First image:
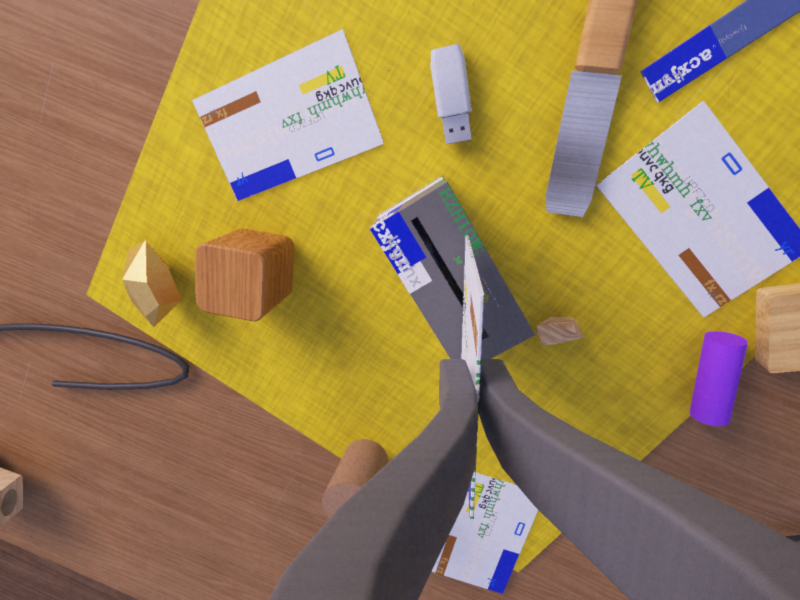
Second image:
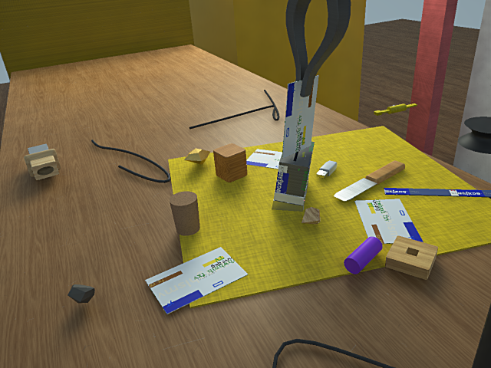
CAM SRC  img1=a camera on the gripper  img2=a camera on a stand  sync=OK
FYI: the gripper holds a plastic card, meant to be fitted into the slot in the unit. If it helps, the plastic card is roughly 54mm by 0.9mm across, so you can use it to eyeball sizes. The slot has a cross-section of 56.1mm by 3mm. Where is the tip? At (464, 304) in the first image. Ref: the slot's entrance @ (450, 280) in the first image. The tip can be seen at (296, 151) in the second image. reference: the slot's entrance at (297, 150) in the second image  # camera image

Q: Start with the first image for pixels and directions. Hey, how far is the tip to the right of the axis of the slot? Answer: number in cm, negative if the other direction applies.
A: 0.53
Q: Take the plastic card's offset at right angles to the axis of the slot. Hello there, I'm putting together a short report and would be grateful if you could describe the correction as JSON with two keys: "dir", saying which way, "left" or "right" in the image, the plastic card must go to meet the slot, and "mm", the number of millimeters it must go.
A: {"dir": "left", "mm": 5.3}
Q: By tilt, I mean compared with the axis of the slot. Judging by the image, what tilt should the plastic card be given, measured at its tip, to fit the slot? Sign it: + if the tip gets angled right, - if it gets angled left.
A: -4°
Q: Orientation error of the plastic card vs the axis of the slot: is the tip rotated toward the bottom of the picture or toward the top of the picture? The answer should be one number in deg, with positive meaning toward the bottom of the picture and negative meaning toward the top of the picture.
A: 0
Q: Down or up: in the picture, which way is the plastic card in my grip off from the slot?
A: down
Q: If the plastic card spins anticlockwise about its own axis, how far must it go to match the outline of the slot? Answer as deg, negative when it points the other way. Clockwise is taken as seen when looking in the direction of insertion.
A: 31
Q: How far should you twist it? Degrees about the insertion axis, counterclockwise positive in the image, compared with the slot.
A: +31
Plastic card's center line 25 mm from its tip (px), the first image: (466, 324)
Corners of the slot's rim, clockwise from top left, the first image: (410, 220), (417, 216), (488, 336), (482, 340)
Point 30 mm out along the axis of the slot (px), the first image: (456, 300)
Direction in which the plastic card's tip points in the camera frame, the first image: [0.10, -0.25, 0.96]
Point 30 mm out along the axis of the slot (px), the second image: (301, 127)
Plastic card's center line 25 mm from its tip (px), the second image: (298, 132)
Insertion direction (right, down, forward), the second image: [-0.08, 0.85, 0.52]
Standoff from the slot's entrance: 0.32 cm
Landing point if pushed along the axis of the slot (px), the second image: (296, 154)
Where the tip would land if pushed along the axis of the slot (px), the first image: (463, 302)
